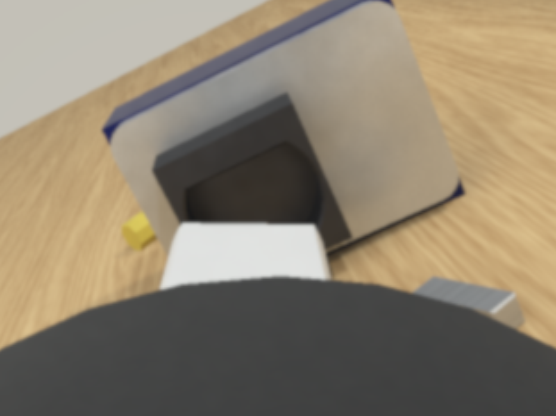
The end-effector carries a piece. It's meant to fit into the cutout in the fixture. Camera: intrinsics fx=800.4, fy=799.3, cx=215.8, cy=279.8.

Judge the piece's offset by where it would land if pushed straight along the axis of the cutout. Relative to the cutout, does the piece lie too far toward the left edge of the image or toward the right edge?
It lies too far toward the left edge.

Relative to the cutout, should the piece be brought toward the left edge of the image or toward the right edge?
It should be brought toward the right edge.

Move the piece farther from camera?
Yes

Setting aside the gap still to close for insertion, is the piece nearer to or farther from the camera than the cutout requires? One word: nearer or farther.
nearer

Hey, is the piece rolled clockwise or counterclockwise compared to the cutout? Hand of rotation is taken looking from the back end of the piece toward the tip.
clockwise

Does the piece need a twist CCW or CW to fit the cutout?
It needs a 26° twist CCW.
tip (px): (247, 266)
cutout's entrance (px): (254, 205)
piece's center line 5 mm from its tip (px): (246, 274)
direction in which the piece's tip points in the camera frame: [0.04, -0.38, 0.92]
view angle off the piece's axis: 22 degrees
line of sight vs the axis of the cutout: 17 degrees
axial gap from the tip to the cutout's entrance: 56.5 mm
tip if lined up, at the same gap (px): (264, 276)
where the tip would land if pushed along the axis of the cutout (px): (240, 197)
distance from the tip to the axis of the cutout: 4.8 mm
